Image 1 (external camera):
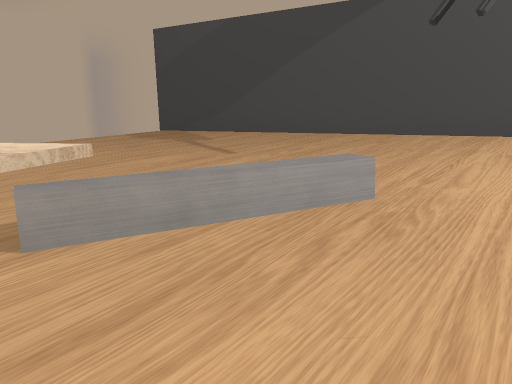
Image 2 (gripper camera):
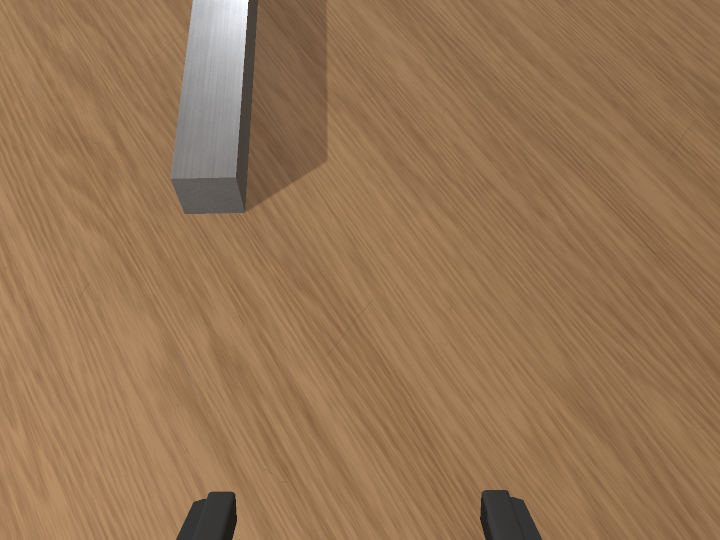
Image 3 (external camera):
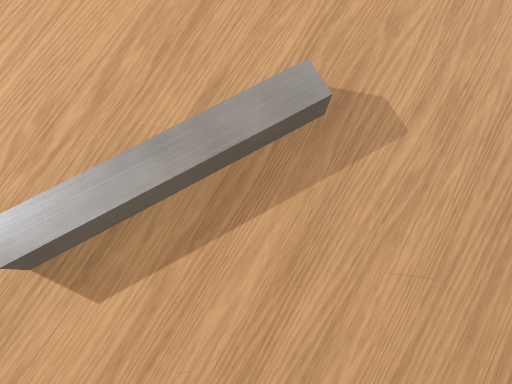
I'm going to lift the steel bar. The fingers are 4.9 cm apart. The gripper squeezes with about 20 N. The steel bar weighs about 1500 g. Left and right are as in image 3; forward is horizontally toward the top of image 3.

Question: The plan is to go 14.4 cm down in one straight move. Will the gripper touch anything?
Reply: Yes
